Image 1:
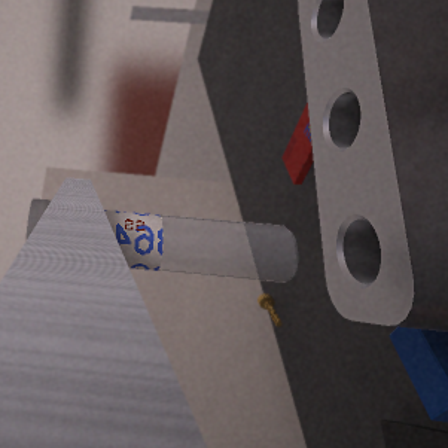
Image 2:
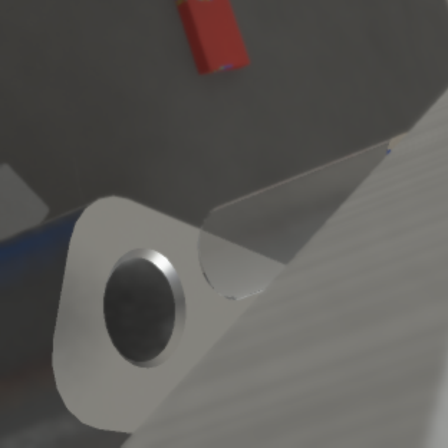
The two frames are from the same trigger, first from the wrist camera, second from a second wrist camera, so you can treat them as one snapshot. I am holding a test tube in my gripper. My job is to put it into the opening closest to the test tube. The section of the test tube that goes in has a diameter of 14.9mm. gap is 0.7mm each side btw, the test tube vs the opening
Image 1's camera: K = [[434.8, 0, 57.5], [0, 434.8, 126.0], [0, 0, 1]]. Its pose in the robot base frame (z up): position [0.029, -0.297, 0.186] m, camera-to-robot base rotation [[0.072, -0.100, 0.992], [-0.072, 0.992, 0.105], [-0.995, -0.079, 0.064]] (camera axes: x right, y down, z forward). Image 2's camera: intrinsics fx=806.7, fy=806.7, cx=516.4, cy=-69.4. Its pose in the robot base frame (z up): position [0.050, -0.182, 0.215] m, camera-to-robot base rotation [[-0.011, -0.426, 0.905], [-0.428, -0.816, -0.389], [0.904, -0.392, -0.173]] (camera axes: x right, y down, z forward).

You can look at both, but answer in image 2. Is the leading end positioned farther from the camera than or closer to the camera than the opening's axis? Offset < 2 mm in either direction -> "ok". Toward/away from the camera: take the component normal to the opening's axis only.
ok
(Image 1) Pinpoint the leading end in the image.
[285, 253]
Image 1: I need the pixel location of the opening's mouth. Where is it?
[356, 250]
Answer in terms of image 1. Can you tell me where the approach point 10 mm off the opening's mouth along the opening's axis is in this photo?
[317, 246]
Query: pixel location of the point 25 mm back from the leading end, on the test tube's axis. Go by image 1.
[191, 245]
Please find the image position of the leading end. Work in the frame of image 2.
[225, 253]
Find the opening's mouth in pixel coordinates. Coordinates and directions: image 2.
[147, 306]
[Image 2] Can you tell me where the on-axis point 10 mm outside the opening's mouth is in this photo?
[197, 286]
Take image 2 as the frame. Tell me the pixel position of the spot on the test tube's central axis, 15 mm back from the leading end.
[304, 223]
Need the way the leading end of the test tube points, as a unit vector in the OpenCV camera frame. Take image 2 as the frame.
[-0.90, 0.39, 0.18]
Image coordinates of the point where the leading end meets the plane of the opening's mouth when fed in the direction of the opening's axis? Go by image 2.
[138, 286]
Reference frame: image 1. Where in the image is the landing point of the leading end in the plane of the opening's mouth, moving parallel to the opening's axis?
[352, 260]
